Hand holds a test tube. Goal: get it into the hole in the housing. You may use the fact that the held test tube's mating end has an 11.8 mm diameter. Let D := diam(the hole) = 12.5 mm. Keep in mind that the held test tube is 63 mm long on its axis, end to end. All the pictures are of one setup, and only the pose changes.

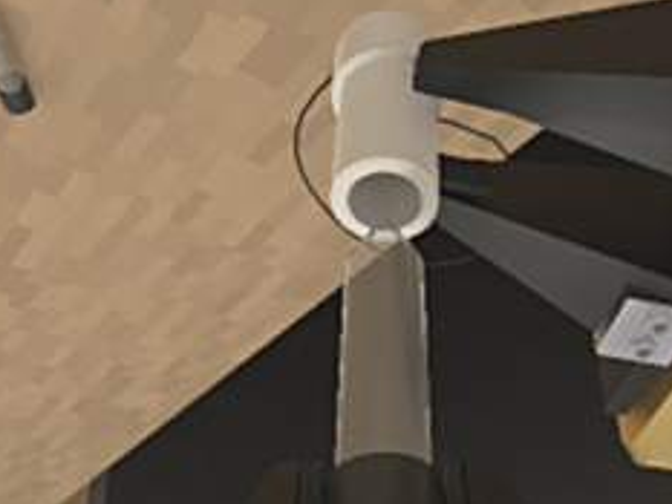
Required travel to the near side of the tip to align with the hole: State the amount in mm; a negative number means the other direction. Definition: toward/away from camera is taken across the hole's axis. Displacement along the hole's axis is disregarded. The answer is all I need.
3

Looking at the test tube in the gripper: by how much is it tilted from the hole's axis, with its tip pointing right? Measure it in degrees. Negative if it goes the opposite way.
-1

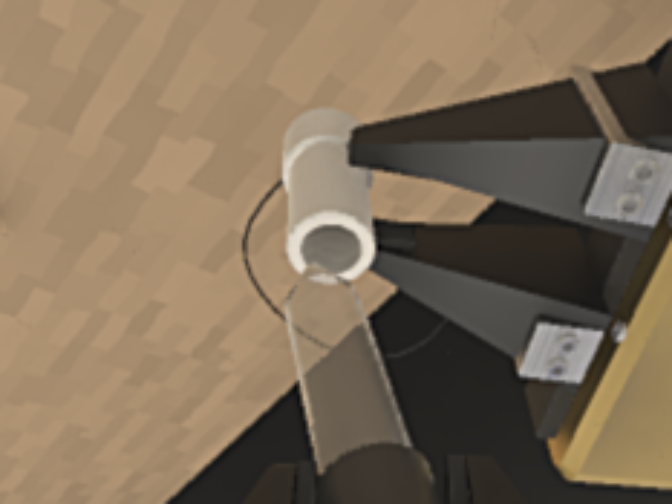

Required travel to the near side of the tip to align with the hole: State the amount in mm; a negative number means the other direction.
-14

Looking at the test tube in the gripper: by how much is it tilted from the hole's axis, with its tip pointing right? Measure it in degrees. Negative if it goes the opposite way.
-8

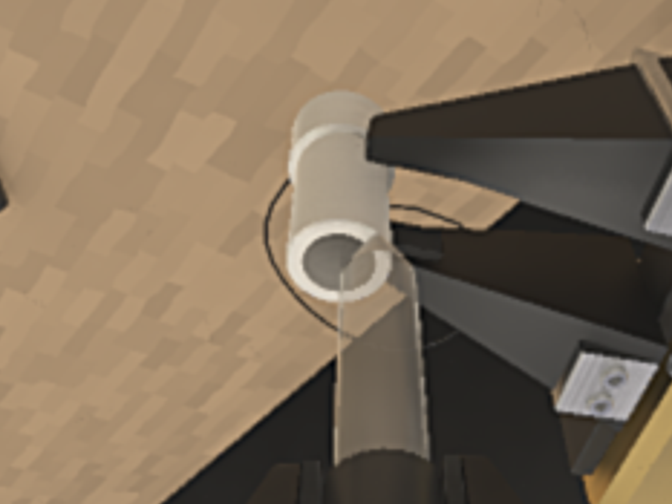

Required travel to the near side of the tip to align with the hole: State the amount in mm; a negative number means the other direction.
-5

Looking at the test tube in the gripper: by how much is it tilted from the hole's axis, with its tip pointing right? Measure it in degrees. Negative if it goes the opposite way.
0

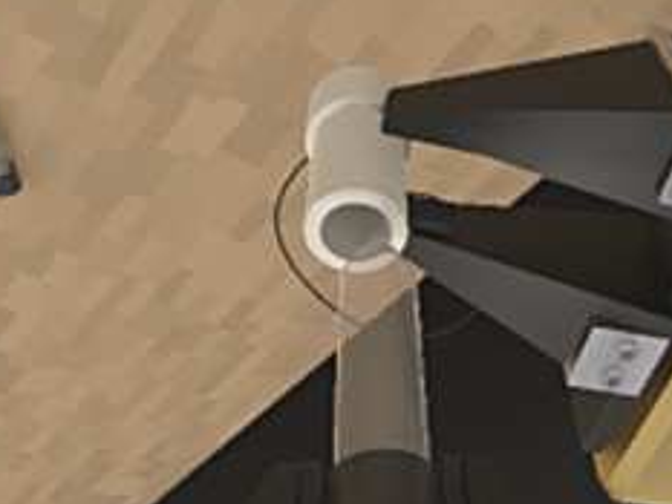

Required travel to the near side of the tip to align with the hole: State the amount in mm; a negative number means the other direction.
-2

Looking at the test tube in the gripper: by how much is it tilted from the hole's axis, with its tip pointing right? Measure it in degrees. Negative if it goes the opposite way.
-1

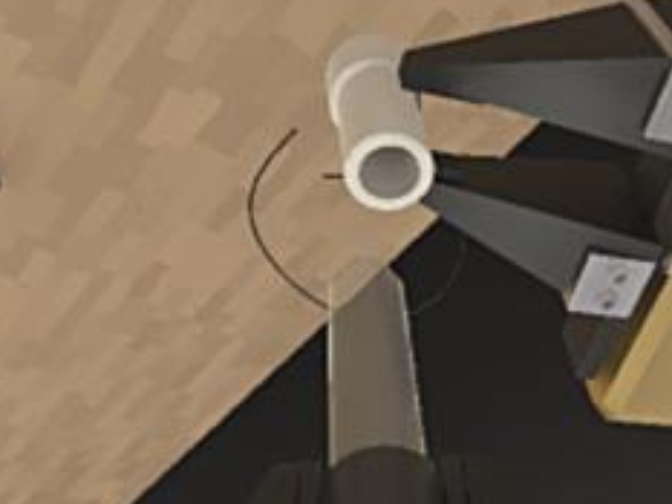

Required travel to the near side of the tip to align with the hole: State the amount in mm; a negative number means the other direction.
-3

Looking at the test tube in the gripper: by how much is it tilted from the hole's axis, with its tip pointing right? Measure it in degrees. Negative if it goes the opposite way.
2

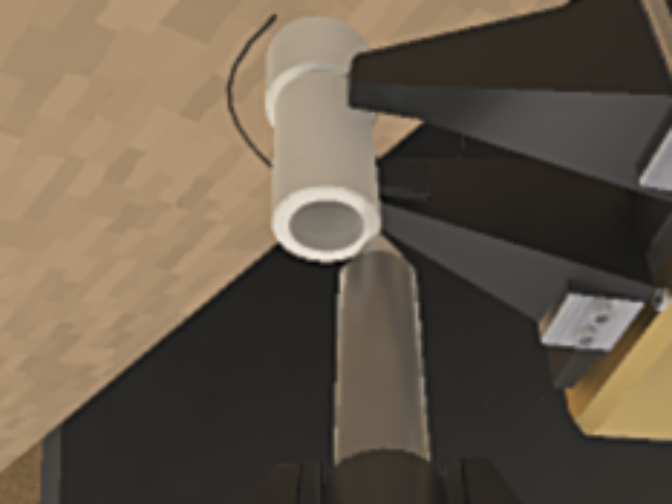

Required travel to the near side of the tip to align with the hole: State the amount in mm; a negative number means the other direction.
2

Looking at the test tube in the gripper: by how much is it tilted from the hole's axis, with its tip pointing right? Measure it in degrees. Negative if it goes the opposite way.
2

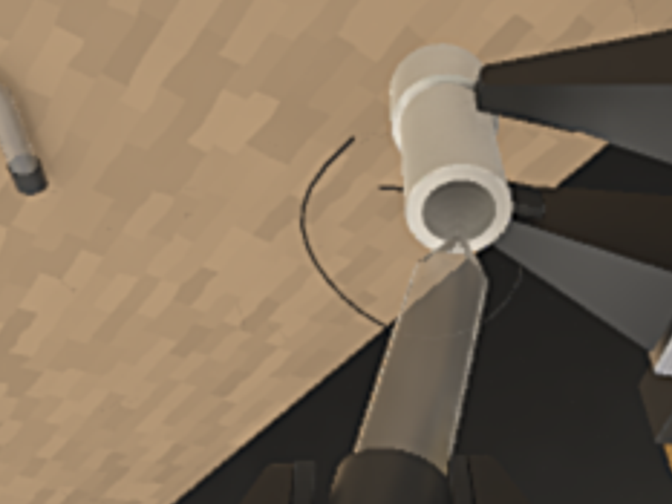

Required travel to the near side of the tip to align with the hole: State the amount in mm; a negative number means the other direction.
4

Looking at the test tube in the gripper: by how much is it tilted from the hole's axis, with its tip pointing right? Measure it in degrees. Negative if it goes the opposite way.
14

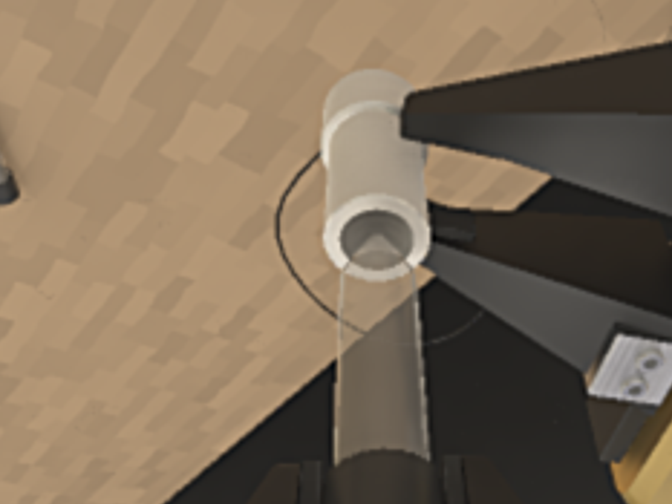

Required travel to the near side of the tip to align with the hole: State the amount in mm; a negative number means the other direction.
0

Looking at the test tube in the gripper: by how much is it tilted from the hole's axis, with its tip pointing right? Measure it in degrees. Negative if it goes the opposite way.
0
